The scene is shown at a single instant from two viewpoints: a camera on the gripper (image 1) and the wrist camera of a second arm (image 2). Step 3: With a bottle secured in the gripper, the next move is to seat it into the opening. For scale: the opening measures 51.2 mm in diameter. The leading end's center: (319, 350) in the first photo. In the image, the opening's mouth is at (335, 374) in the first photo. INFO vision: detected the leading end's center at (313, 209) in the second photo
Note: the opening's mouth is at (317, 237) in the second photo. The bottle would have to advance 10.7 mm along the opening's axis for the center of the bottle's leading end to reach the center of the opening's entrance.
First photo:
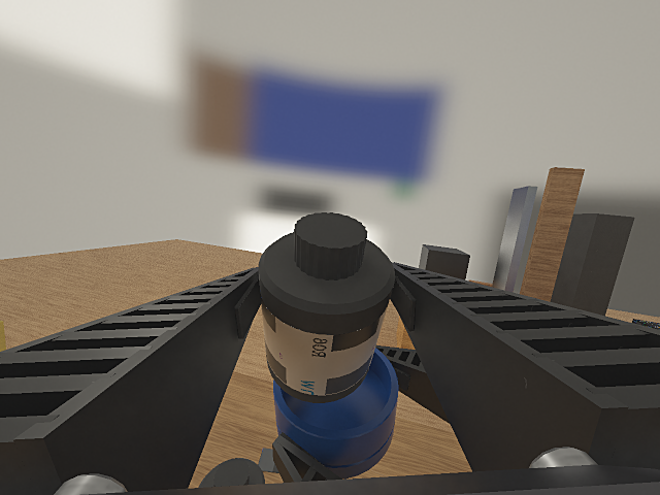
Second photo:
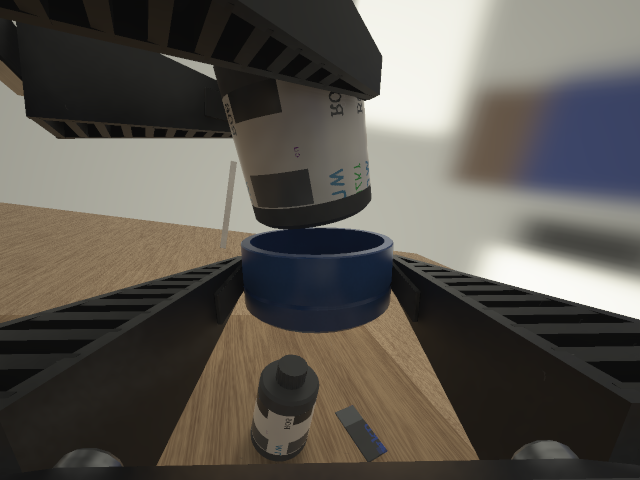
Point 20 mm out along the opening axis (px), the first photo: (335, 339)
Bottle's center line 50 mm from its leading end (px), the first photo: (327, 266)
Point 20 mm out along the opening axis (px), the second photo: (316, 185)
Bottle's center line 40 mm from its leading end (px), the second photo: (294, 100)
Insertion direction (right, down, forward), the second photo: [0.01, 0.98, 0.20]
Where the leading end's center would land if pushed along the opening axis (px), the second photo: (314, 234)
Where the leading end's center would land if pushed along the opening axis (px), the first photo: (319, 368)

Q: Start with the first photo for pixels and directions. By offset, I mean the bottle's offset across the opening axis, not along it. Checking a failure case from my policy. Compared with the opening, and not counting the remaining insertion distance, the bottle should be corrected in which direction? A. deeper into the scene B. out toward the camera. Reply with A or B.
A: B

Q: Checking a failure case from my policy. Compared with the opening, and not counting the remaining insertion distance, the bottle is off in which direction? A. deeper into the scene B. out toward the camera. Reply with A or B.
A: A

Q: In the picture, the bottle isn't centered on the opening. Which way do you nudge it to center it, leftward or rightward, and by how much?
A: Rightward, 8 mm

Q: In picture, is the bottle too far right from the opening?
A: No

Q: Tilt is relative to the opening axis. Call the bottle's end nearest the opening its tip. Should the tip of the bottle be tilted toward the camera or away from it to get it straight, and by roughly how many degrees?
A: Toward the camera, 14°

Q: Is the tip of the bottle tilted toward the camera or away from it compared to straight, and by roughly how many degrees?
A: Away from the camera, 14°
